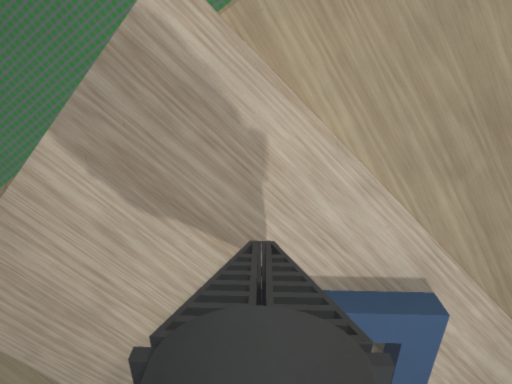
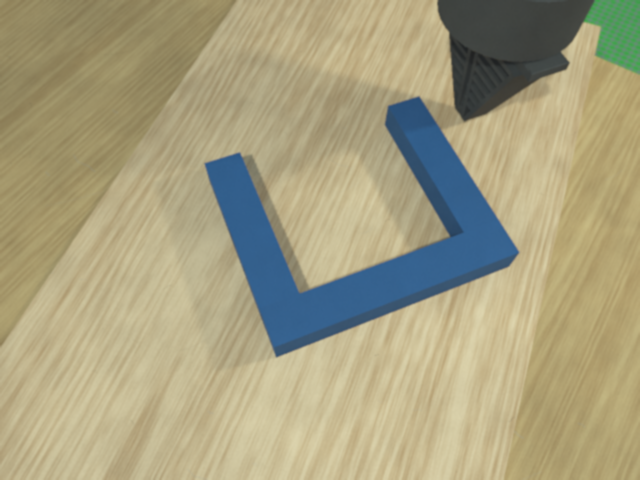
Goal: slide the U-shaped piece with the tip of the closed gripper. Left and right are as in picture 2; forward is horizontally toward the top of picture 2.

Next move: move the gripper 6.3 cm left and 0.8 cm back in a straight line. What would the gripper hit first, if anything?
The U-shaped piece
